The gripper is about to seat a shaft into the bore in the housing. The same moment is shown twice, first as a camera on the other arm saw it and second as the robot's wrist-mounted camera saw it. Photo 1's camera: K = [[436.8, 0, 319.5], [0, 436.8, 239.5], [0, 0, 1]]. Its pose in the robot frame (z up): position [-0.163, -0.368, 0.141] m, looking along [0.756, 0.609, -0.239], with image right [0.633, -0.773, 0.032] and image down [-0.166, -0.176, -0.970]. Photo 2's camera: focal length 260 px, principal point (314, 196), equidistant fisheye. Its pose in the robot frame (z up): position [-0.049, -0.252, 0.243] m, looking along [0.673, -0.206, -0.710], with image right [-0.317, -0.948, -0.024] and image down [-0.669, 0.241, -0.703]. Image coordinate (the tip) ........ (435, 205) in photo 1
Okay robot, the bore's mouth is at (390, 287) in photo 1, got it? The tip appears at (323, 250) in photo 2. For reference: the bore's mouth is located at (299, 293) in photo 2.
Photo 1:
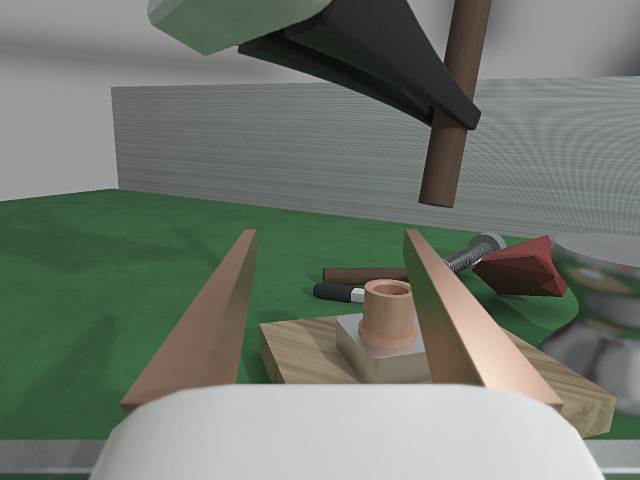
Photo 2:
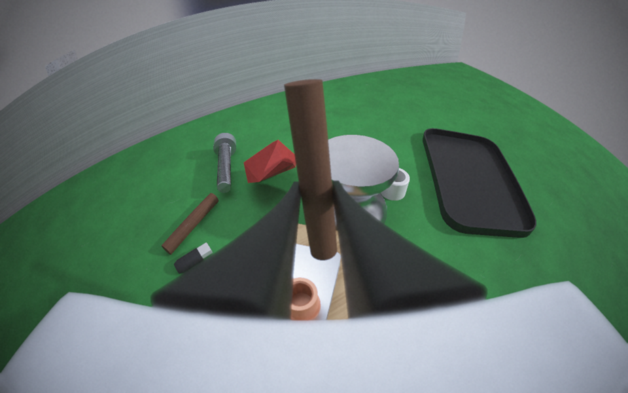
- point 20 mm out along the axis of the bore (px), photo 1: (393, 251)
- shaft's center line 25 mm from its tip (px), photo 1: (445, 152)
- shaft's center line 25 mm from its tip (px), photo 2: (319, 218)
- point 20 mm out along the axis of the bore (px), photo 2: (297, 281)
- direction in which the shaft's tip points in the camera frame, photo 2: [0.11, 0.84, 0.54]
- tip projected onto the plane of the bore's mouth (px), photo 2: (323, 283)
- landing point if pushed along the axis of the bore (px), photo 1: (426, 296)
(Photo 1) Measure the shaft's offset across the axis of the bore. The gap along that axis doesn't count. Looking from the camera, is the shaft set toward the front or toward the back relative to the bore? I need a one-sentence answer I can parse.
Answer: It is set toward the front.
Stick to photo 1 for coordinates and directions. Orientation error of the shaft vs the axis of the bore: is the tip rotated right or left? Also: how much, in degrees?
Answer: 5.3° left
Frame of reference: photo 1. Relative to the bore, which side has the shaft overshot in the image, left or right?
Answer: Right
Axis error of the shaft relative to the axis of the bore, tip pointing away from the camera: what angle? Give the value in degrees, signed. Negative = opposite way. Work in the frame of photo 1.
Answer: -12.3
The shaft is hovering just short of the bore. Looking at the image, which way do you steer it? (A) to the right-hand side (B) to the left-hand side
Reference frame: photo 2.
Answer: B
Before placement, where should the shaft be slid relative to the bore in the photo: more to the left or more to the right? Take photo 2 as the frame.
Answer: It should be slid more to the left.
